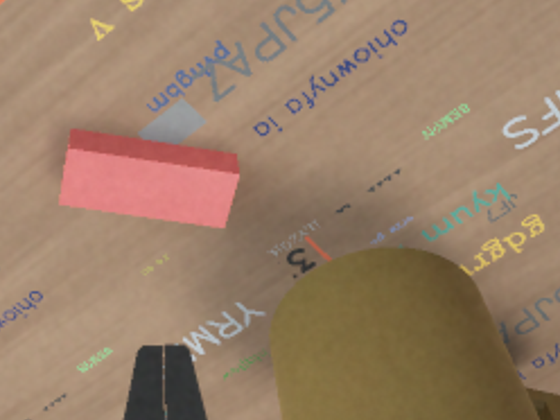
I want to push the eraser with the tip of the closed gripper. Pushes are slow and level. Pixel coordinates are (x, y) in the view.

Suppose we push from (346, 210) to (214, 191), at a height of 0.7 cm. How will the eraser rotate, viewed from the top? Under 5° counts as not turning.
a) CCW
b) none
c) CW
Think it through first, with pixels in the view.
In the view, it goes mostly left.
The center of mass is at (148, 178).
The push's line passes through the center of mass.
Pushing left, through the center of mass, slides it with almost no turn.
Answer: b
